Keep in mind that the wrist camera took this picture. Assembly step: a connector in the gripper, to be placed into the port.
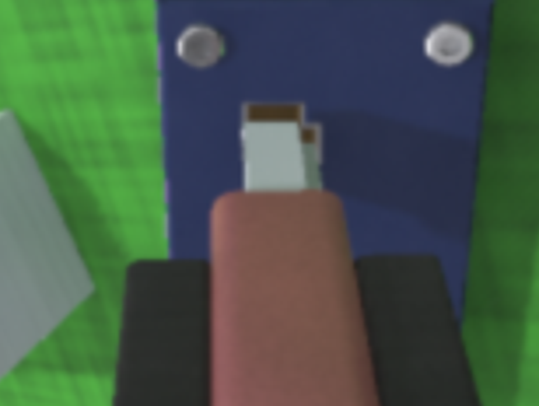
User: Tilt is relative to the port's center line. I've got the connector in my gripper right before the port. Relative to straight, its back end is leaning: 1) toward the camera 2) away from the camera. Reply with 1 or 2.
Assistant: 2

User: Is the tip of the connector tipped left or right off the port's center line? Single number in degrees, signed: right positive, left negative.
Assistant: -1

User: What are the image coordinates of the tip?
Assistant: (270, 160)

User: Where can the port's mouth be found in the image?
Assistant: (273, 144)

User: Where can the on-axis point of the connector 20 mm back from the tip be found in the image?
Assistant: (280, 265)

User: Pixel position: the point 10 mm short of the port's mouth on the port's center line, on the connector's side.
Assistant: (275, 187)

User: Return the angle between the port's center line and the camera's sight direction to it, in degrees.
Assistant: 32

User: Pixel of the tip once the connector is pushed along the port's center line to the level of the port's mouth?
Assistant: (269, 133)

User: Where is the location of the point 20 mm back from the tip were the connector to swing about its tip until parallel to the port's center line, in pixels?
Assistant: (275, 259)
